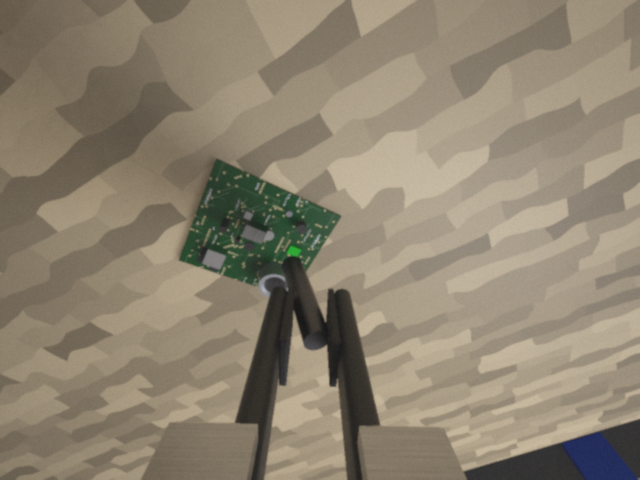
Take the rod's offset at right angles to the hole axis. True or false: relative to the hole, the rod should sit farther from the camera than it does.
True
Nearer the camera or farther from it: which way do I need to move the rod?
Farther from it.
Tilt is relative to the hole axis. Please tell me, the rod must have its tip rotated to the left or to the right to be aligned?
To the right.
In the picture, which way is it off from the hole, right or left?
right
